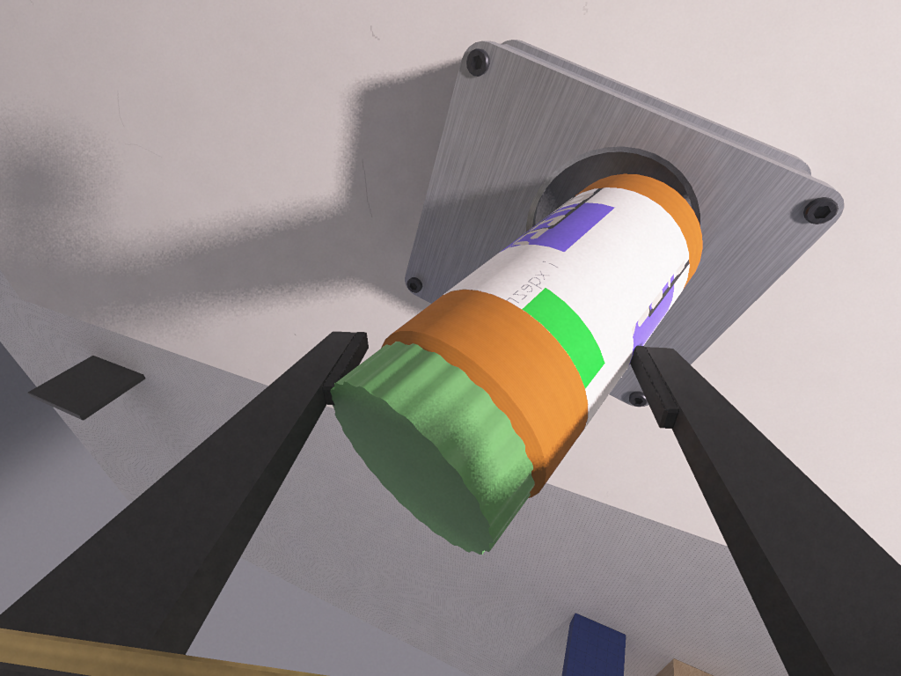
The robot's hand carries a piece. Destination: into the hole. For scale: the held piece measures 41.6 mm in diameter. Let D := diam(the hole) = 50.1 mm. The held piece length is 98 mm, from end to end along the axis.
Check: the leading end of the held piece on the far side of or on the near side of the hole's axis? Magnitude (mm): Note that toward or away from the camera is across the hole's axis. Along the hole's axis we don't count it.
2.1 mm to the near side

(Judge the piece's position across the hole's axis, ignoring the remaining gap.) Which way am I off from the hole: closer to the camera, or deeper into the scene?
Closer to the camera.

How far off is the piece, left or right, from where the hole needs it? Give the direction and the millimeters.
7.0 mm right

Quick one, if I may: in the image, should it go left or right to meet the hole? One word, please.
left

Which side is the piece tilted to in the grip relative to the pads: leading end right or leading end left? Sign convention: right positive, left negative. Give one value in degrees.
34

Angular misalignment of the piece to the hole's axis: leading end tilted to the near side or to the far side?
near side

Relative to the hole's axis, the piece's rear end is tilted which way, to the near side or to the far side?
far side

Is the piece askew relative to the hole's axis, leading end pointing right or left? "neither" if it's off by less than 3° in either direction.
right

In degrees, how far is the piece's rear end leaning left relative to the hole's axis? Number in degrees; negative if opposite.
18

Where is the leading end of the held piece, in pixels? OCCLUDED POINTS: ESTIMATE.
(628, 241)

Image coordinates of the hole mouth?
(606, 234)

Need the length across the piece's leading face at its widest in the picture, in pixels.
126

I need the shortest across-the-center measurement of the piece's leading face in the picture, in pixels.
114

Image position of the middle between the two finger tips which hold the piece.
(495, 346)

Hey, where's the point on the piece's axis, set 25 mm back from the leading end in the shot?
(590, 279)

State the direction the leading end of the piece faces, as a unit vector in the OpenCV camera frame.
[0.64, -0.55, 0.53]

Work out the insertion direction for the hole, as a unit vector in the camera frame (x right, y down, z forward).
[0.38, -0.55, 0.74]

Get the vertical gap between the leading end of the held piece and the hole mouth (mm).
9.1

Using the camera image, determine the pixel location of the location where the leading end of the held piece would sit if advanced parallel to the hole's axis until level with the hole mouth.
(629, 230)

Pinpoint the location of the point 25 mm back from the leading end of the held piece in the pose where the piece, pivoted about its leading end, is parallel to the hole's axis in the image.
(622, 277)
